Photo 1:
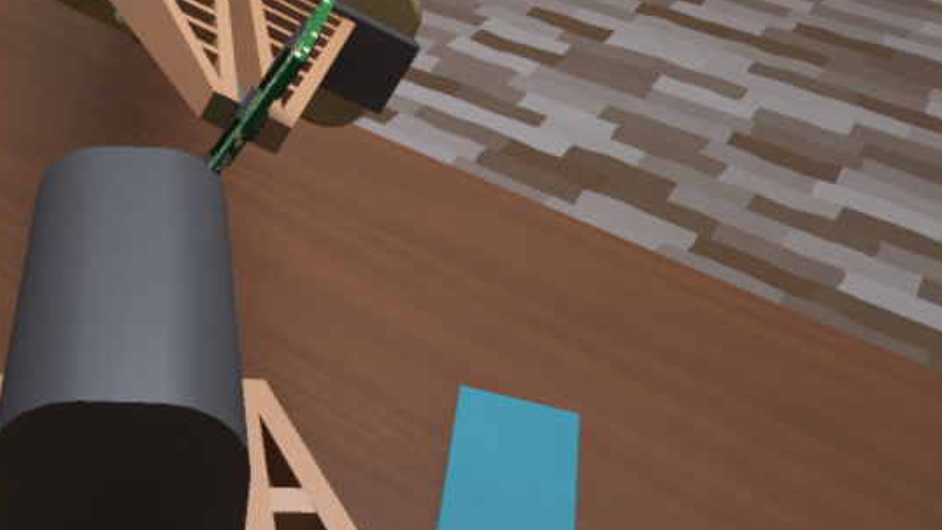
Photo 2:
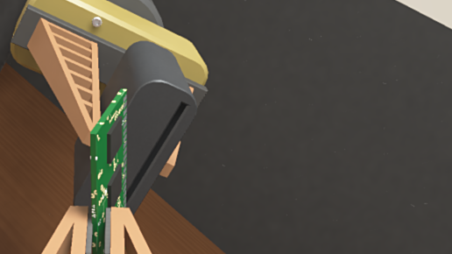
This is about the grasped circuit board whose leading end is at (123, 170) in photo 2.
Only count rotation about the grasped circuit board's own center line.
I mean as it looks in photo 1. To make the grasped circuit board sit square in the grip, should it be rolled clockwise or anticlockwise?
anticlockwise
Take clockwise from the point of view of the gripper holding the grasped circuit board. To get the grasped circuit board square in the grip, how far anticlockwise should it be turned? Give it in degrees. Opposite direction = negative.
-2.8
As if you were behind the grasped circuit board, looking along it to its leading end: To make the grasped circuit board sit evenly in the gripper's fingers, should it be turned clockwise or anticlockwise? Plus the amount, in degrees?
2.8 degrees clockwise
